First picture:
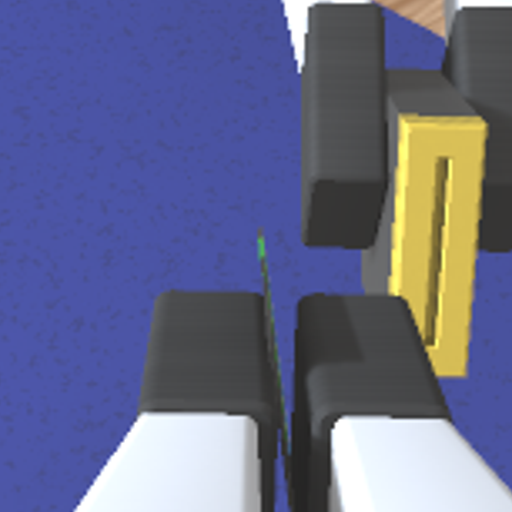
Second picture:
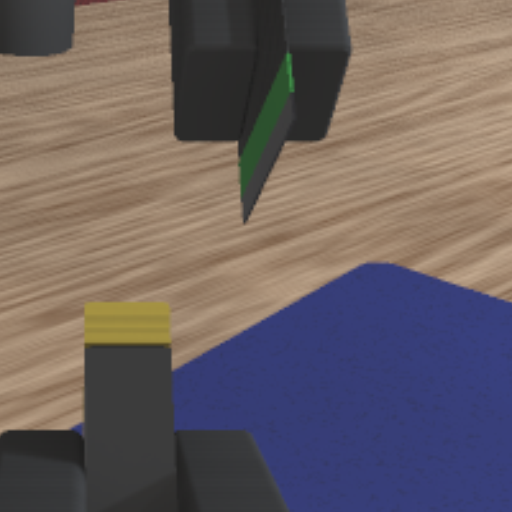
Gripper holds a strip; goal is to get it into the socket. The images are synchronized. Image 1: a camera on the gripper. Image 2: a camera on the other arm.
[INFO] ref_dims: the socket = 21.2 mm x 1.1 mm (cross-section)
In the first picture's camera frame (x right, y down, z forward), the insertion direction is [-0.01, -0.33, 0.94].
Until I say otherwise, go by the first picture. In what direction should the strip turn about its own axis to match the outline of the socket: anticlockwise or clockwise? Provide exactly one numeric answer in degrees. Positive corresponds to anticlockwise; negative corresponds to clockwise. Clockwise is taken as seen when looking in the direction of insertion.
-8.7

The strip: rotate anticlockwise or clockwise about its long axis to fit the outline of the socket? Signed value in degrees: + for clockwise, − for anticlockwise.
+8.7

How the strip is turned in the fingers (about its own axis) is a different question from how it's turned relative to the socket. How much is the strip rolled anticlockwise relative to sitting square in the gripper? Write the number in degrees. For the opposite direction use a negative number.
+8.7

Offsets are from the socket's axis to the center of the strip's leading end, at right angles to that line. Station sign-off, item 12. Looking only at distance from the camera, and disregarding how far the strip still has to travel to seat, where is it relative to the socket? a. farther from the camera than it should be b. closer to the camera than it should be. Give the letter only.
b

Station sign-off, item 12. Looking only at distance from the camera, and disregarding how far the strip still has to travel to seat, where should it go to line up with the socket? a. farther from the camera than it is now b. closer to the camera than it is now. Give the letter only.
a
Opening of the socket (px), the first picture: (437,255)
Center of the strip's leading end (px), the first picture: (273,335)
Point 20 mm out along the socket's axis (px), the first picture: (465,312)
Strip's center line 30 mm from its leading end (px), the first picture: (285,467)
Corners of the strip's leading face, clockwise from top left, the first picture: (257,232), (262,231), (288,433), (283,434)
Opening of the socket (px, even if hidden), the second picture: (121,368)
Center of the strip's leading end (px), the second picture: (267,175)
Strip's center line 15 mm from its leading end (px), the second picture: (259,81)
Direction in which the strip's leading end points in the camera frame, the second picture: [0.00, 0.91, -0.40]
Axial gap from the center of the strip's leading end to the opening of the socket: 27.5 mm
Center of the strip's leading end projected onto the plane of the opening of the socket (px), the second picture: (284,369)
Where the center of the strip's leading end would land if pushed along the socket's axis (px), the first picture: (266,252)
